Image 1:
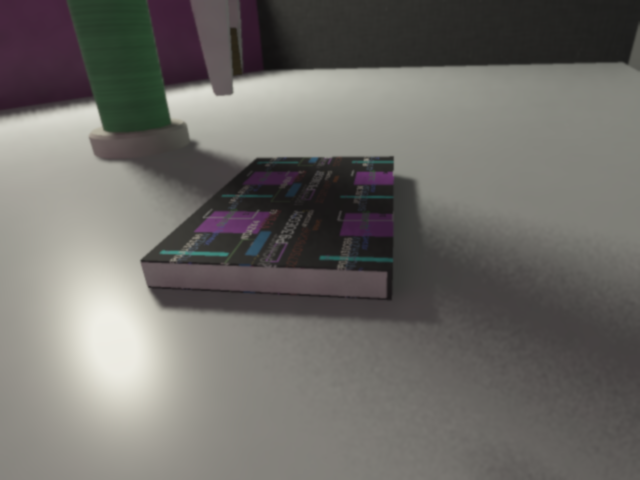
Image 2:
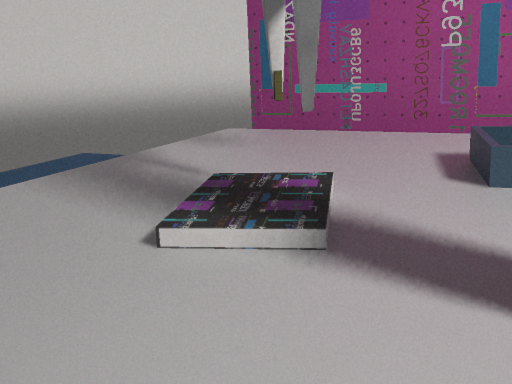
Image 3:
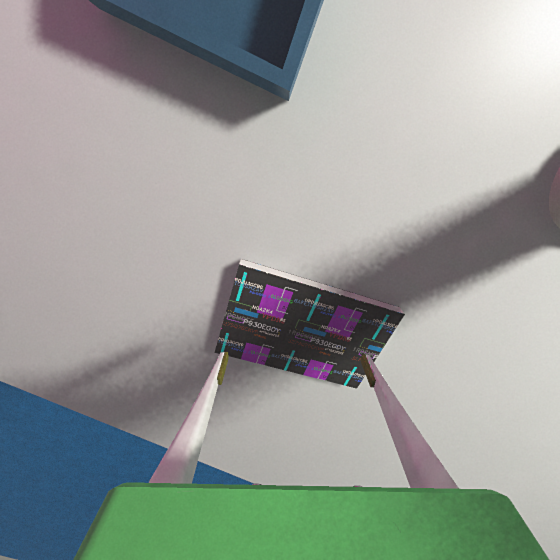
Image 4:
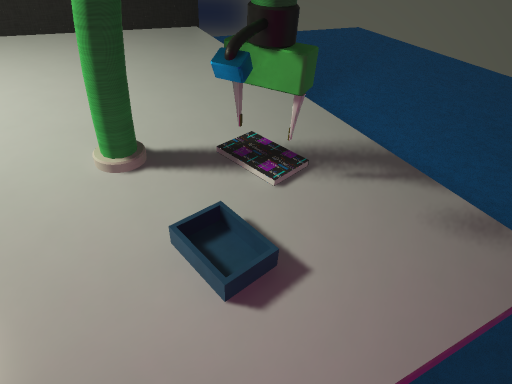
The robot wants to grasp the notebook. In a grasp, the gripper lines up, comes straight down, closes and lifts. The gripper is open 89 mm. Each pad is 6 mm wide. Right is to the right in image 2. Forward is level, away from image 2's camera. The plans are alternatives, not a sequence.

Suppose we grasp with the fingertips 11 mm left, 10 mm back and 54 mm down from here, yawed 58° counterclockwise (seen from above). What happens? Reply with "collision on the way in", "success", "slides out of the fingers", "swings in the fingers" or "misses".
misses

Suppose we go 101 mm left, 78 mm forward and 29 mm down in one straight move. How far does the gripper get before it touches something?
All the way
